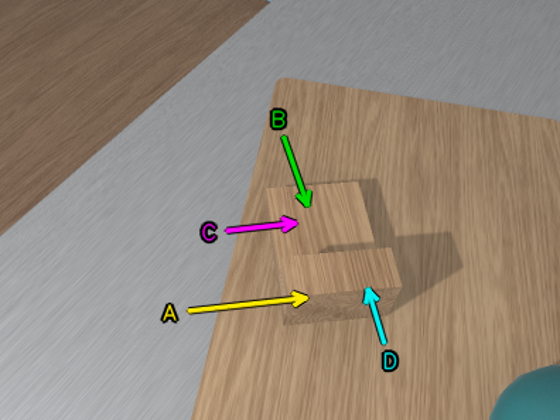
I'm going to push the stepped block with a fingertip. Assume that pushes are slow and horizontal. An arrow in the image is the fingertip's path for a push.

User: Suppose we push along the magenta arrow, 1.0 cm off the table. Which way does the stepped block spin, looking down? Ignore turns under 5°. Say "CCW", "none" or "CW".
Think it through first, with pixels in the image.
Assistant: The push goes from (227, 230) to (294, 223).
In the image, it goes mostly right.
The center of mass is at (327, 259).
The push's line passes above the center of mass.
Pushing right, above the center of mass, turns it clockwise.
Answer: CW
